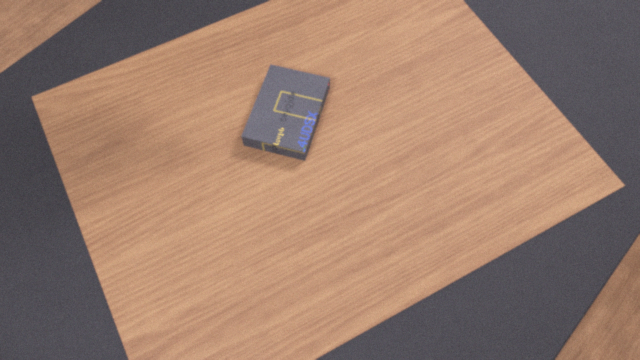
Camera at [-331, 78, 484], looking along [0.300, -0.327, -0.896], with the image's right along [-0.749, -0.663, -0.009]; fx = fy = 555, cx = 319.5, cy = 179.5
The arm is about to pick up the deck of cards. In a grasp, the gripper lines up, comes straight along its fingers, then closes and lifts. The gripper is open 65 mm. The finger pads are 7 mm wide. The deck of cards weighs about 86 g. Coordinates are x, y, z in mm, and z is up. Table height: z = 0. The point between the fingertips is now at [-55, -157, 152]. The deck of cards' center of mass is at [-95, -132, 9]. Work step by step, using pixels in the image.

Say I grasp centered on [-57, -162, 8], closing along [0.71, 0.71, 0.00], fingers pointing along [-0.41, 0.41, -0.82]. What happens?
Open fingertips: [250, 75] and [311, 72]
Their height above the table: 8 mm
Way in: clear.
The fingers overlap it by 11 mm from their tips.
They meet a corner or a slope.
That's too steep for friction to hold.
Answer: It slips out as the fingers close.
